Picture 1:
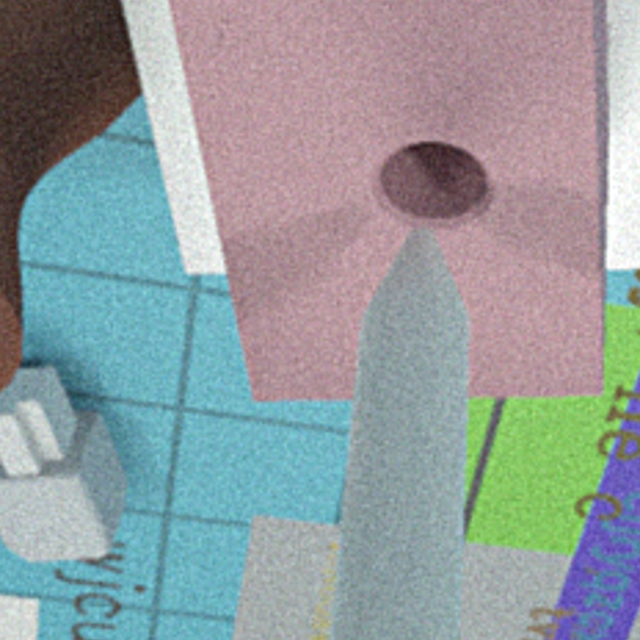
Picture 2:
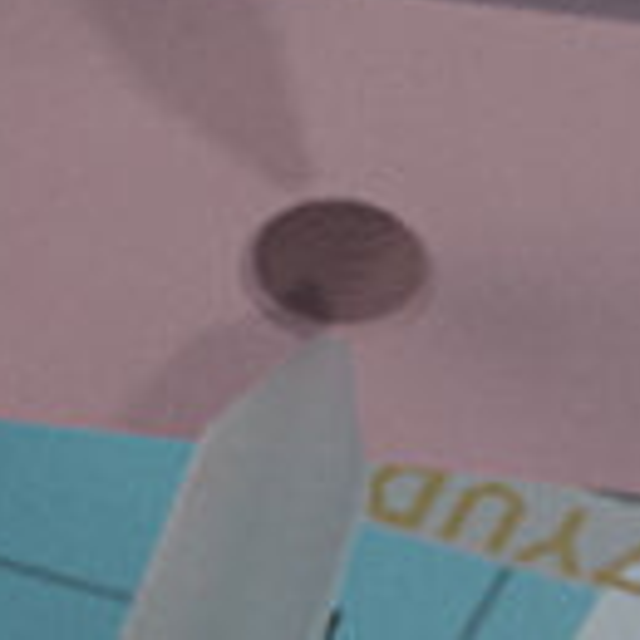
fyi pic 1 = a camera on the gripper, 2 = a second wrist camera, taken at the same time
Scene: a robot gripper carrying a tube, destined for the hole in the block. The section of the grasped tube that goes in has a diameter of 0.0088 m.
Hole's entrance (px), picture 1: [432, 186]
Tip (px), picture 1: [421, 233]
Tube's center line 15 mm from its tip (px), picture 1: [409, 411]
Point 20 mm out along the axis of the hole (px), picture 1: [398, 384]
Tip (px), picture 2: [330, 345]
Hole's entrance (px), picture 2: [338, 272]
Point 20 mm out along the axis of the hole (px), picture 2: [307, 599]
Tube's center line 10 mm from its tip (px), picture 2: [270, 507]
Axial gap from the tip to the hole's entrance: 5 mm
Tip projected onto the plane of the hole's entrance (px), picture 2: [337, 268]
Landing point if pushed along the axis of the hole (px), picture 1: [429, 187]

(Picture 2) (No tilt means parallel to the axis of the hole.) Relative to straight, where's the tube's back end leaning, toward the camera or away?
It's leaning away from the camera.

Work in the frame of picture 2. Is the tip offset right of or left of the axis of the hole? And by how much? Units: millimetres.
0 mm

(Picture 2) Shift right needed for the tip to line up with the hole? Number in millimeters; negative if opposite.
0

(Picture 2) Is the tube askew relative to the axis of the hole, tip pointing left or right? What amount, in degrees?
12° right
